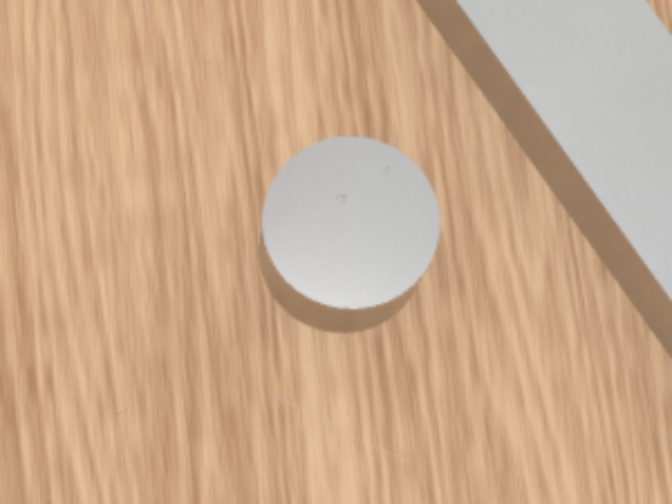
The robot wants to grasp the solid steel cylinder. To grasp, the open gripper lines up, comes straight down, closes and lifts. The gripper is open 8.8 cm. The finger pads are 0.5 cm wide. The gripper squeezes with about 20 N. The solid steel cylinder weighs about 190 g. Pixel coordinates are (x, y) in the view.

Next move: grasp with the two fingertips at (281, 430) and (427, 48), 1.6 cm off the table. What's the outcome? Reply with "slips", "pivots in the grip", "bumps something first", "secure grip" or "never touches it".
secure grip
